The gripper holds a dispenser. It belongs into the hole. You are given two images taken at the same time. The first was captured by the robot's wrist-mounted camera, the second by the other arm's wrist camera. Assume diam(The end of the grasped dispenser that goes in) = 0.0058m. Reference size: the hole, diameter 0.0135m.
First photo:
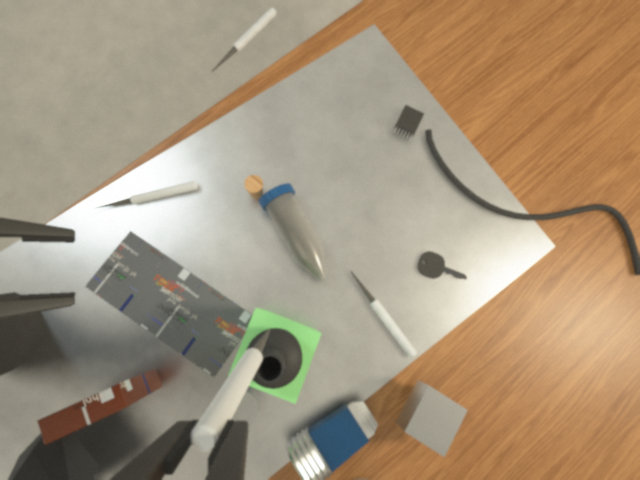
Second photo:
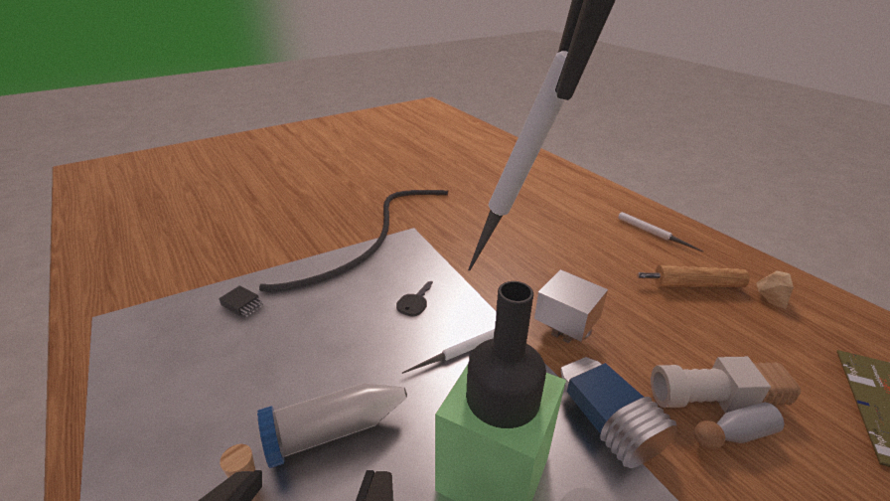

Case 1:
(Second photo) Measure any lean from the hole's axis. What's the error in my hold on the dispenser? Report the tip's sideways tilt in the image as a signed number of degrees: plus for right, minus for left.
-17°

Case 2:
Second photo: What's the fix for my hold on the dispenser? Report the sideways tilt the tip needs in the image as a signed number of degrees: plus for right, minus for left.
17°

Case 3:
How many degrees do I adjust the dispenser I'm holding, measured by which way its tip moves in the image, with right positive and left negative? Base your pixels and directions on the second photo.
17°

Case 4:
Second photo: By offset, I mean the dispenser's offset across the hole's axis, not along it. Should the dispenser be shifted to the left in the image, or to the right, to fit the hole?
It should be shifted to the right.

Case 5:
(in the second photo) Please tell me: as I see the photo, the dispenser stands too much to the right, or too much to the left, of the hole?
Too much to the left

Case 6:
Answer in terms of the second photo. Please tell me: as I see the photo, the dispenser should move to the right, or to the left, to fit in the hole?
To the right

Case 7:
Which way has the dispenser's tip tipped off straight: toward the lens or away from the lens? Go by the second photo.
Away from the lens, by 8°.
